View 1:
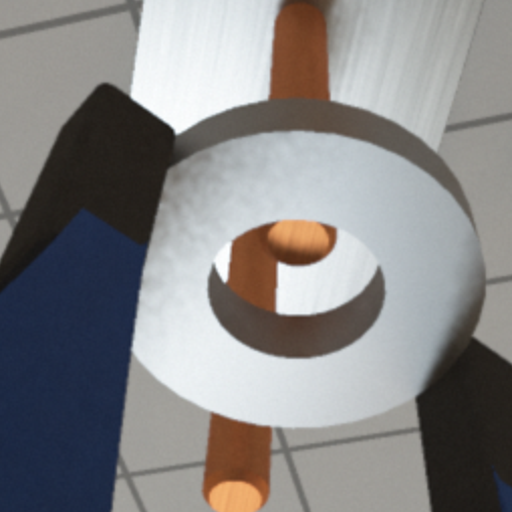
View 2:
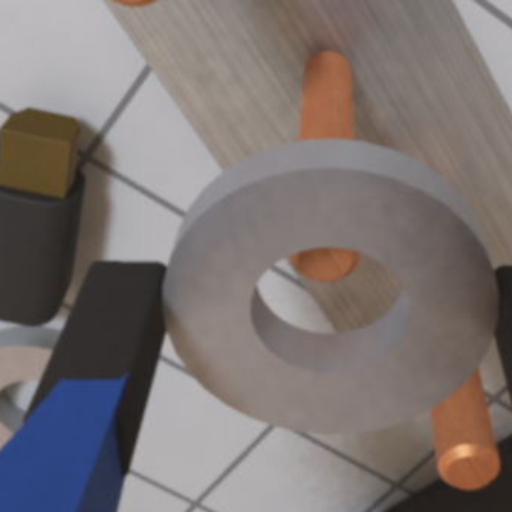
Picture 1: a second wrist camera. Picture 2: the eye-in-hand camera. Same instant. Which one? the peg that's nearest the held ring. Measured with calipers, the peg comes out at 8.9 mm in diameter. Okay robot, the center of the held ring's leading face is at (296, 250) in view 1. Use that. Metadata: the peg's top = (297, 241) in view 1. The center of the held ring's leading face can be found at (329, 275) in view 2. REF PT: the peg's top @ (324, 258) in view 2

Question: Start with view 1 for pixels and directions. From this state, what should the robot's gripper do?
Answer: It's lined up and straight, so push it straight on.
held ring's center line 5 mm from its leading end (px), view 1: (296, 282)
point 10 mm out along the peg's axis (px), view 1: (297, 306)
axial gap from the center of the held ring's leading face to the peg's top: 2.4 mm
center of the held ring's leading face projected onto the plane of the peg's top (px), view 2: (329, 262)
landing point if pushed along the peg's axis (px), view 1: (296, 235)
